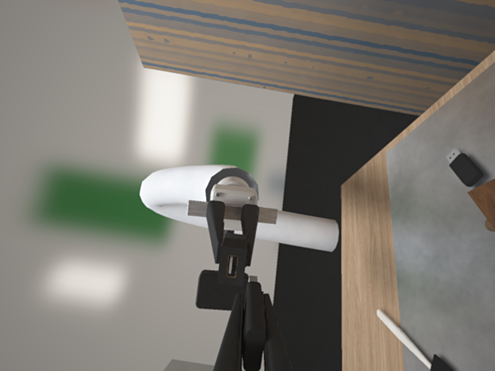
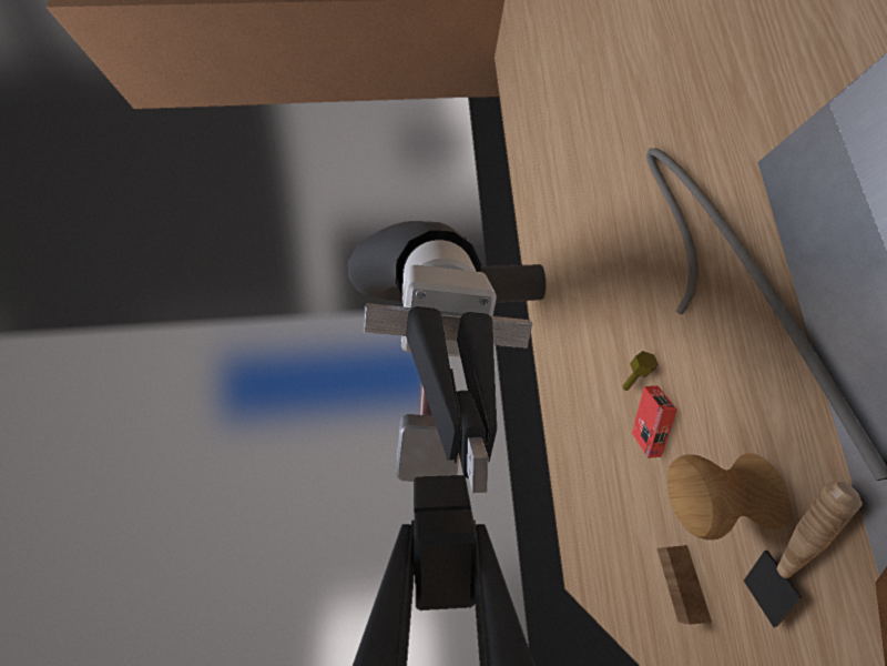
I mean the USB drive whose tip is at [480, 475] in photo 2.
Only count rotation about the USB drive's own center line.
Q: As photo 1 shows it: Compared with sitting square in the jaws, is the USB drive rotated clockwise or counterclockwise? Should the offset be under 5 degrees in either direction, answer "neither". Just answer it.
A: clockwise
